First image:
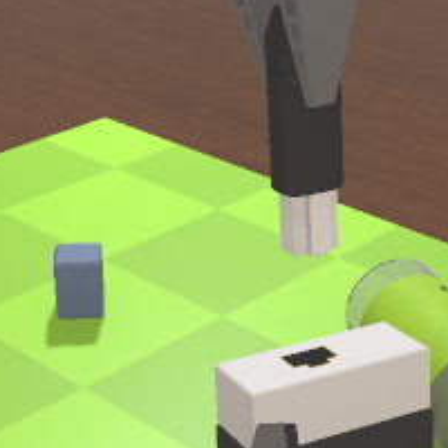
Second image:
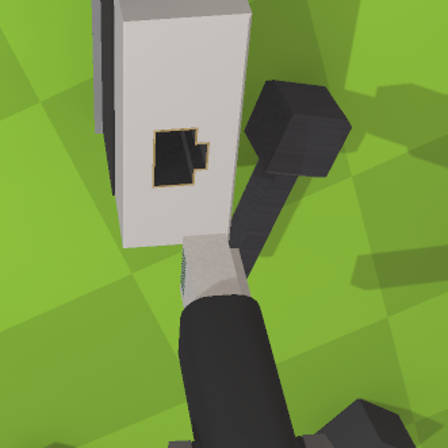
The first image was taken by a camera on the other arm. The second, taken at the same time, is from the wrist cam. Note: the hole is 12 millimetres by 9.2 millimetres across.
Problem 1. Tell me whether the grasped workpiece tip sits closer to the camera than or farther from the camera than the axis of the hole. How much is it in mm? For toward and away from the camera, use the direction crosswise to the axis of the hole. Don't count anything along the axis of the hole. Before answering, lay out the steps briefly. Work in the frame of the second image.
The second image: tip at (202, 261), hole at (174, 158)
The first image: tip at (309, 248), hole at (308, 356)
Let g be the gap along the axis, d the offset away from the second image's camera, and s the offset to the right in the second image
s ≈ 0.8 mm
In the second image it looks 16.7 mm out along the axis: 0.62 g + 0.78 d = 16.7
In the first image it looks 25.3 mm out along the axis: 0.91 g - 0.27 d - 0.31 s = 25.3
Solving: g = 27.9 mm, d = -0.7 mm
Final answer: closer, 0.7 mm
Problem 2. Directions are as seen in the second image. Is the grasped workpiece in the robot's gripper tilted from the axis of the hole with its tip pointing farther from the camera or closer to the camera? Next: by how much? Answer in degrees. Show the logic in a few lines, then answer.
If it were straight, the grasped workpiece would be seen about 44° from end-on
It's seen about 44° from end-on
Its rear end leans 44 - 44 = 0°
Final answer: 0°
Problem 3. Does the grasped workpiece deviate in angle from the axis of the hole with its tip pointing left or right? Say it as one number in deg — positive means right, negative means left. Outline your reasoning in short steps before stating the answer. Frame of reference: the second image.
Tip at (202, 261)
30 mm back along its center line: (235, 409)
If it were straight, that would be at (235, 409)
The difference has a component of 0.0 px left
At about 7.32 px/mm, that's 0.0 / 7.32 = 0.0 mm
Its rear end leans asin(0.0 / 30) = 0° that way
Final answer: 0
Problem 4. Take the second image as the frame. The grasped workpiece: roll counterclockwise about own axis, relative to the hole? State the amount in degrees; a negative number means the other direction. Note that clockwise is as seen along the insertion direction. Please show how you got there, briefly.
Across its tip, its midline runs from (174, 263) to (229, 259)
Matched to the hole, that would run from (174, 263) to (229, 259)
So it's rolled about 0°
Final answer: 0
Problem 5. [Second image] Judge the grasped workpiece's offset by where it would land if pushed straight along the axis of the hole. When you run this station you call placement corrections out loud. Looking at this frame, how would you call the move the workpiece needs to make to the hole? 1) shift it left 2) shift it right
1
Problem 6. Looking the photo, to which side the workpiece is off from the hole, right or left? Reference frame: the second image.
Right
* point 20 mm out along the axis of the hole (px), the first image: (306, 279)
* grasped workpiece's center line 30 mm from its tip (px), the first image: (305, 123)
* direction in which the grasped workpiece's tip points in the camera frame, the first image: [0.06, 0.93, 0.35]
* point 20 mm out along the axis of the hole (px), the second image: (191, 233)
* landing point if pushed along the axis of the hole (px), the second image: (177, 153)
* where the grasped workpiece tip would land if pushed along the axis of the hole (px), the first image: (313, 356)
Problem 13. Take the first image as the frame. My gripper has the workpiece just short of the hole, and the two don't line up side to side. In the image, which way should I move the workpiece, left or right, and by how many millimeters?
Left, 1.1 mm
